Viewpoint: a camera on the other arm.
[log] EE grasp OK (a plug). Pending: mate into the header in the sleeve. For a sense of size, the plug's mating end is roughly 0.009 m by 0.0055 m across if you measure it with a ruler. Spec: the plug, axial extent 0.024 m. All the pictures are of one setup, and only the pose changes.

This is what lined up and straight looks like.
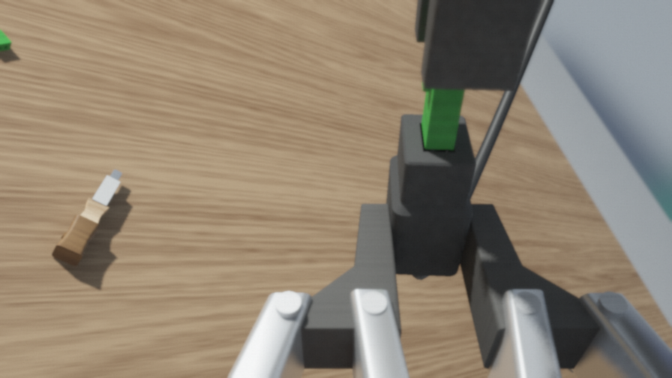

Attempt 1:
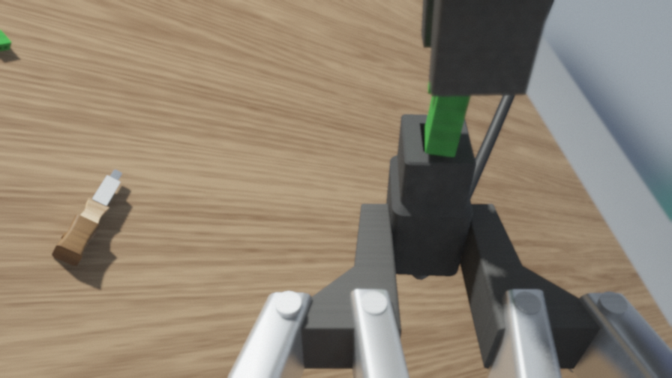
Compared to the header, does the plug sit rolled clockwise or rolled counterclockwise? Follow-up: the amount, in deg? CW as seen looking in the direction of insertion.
5 degrees clockwise
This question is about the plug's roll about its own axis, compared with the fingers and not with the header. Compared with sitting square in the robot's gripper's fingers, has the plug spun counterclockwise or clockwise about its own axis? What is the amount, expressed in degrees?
5 degrees clockwise
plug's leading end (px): (439, 142)
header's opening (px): (436, 137)
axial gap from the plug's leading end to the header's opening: 1.2 mm

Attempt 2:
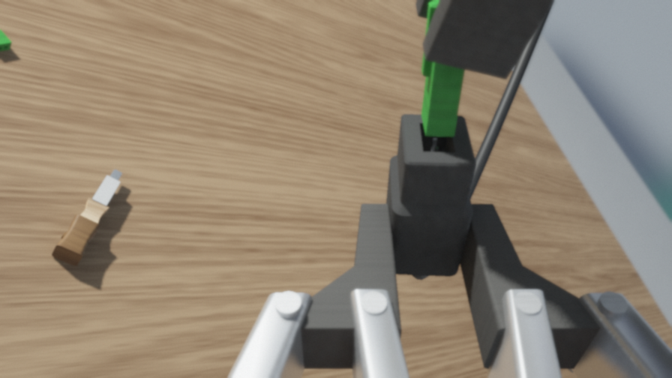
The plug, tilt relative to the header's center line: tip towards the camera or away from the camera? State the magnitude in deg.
7 degrees towards
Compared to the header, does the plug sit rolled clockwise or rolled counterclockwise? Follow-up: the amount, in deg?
1 degree counterclockwise
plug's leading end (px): (436, 126)
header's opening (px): (436, 137)
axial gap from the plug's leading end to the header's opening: 1.6 mm

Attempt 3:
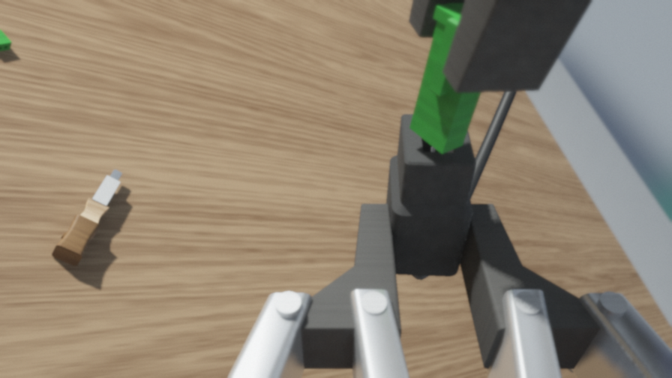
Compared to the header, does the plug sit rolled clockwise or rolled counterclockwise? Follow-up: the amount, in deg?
39 degrees counterclockwise
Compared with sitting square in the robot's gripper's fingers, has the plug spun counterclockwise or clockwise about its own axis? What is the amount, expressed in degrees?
22 degrees counterclockwise
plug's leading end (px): (435, 137)
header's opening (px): (436, 137)
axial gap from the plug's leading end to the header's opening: 3.2 mm

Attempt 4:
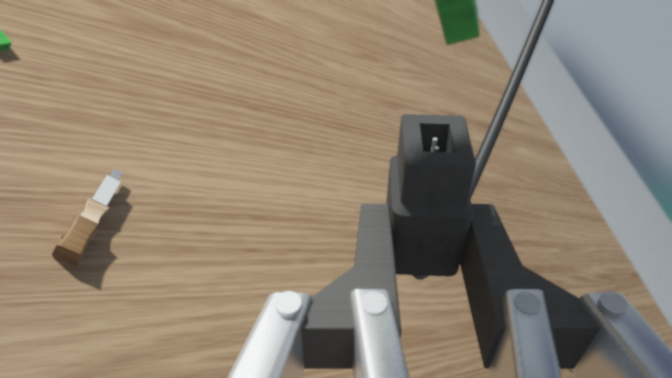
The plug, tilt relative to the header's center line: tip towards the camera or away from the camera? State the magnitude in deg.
6 degrees away
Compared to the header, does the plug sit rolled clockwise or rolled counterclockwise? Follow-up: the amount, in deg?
7 degrees clockwise
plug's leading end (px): (462, 29)
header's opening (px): (436, 137)
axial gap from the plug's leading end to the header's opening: 23.2 mm

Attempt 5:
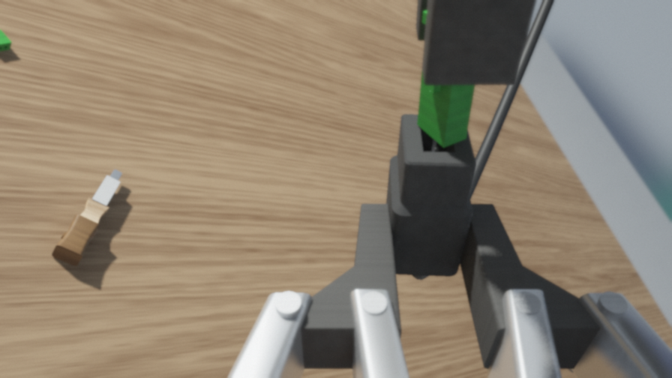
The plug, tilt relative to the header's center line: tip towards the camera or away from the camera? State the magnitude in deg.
1 degree away
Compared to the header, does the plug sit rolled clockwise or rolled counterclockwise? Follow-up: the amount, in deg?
31 degrees counterclockwise
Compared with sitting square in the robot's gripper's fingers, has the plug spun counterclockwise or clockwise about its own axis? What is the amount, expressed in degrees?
31 degrees counterclockwise
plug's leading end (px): (440, 132)
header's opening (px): (436, 137)
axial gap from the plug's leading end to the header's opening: 0.3 mm

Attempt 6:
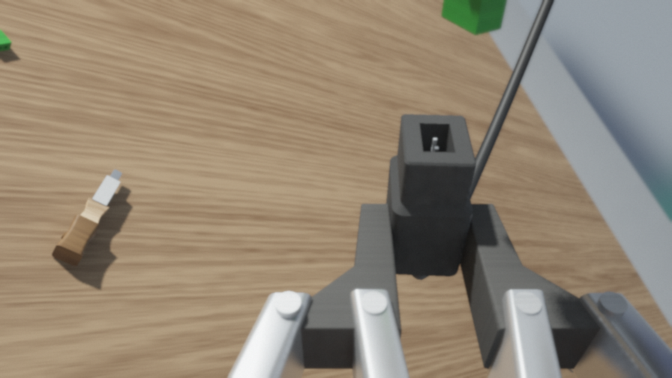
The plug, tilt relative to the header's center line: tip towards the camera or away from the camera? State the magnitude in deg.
2 degrees towards
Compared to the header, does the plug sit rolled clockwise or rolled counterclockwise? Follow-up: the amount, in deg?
31 degrees counterclockwise
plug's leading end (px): (470, 23)
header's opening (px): (436, 137)
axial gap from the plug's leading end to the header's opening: 23.9 mm

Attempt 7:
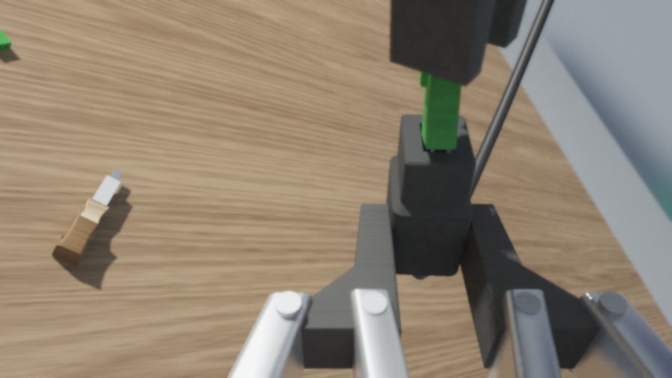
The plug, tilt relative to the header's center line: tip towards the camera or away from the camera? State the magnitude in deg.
19 degrees towards
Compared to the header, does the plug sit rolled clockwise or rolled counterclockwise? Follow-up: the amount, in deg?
1 degree clockwise
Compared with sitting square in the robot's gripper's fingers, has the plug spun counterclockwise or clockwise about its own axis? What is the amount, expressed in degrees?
34 degrees counterclockwise
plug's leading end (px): (437, 142)
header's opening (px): (436, 137)
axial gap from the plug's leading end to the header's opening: 1.6 mm
